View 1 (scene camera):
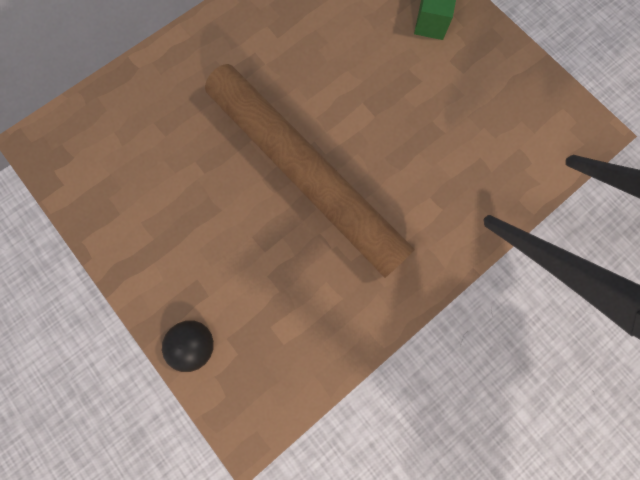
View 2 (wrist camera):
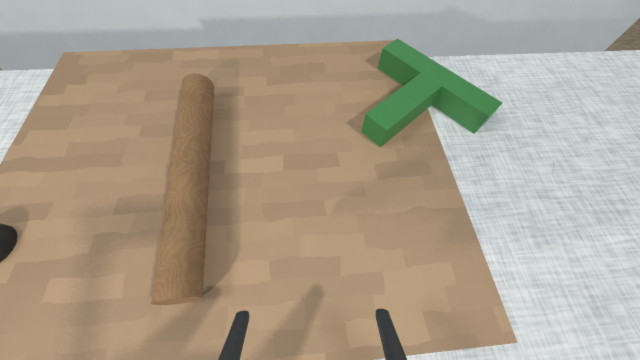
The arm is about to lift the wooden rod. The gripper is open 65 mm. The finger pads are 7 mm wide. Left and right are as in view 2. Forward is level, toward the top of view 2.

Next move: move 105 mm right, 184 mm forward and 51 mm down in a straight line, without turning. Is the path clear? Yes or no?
No
